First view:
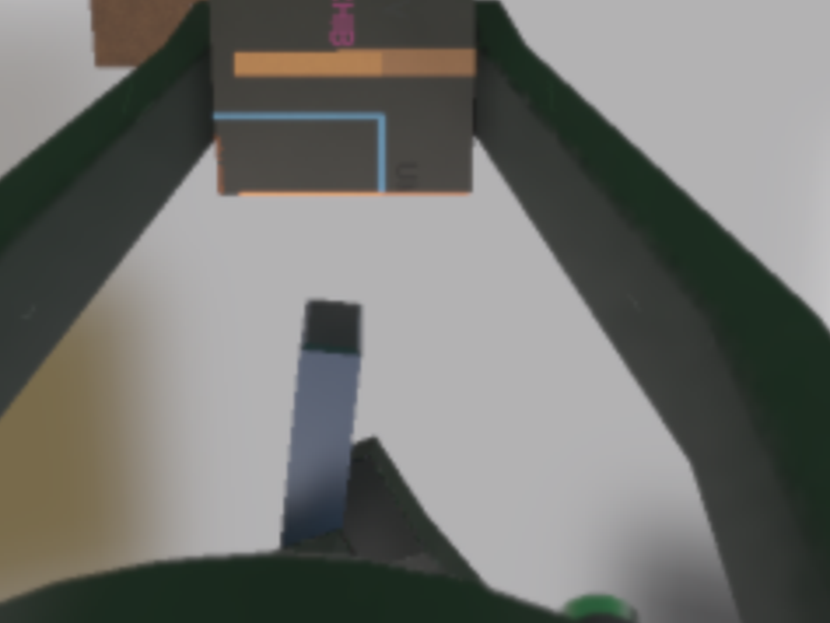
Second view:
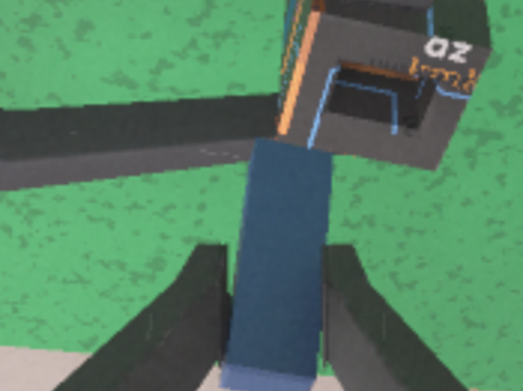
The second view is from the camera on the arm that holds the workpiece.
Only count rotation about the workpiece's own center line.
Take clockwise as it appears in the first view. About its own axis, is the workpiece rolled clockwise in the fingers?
no
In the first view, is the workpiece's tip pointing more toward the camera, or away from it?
toward
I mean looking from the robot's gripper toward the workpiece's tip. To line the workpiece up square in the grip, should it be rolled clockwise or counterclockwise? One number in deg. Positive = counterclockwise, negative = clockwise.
12.6
